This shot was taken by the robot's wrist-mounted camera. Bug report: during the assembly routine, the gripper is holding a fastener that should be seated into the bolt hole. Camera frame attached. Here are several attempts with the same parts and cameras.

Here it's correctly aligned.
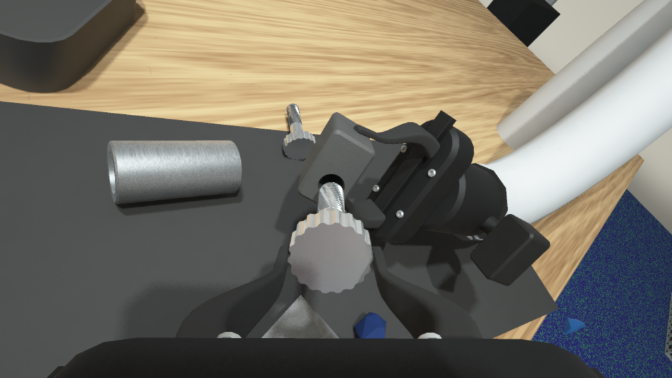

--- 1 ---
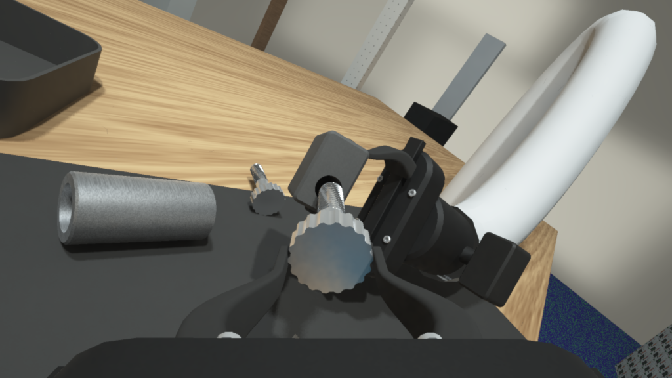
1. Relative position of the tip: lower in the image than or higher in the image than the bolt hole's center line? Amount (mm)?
Lower, 1.7 mm
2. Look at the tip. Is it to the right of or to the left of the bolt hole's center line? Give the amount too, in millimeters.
Right, 0.6 mm
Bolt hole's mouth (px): (328, 189)
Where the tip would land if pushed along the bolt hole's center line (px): (329, 192)
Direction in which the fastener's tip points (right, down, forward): [-0.01, -0.41, 0.91]

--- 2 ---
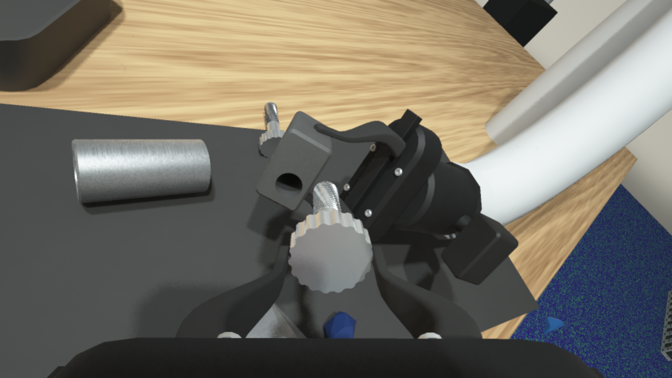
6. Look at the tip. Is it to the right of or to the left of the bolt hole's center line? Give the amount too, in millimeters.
Right, 17.8 mm
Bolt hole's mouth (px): (288, 185)
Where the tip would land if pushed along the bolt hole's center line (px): (325, 185)
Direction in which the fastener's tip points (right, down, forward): [-0.07, -0.42, 0.90]

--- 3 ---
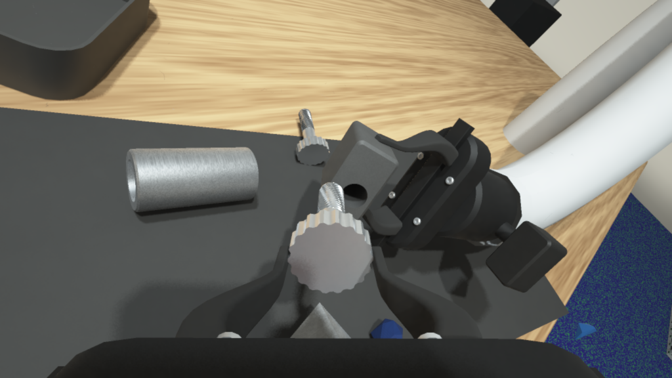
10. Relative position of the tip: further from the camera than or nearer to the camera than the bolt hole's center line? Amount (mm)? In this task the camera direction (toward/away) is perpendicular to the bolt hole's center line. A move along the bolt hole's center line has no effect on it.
Nearer, 5.3 mm
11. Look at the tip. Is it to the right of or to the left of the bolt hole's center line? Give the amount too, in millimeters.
Left, 11.0 mm
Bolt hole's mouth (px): (354, 195)
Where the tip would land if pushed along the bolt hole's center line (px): (331, 187)
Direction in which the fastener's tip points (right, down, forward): [-0.01, -0.41, 0.91]
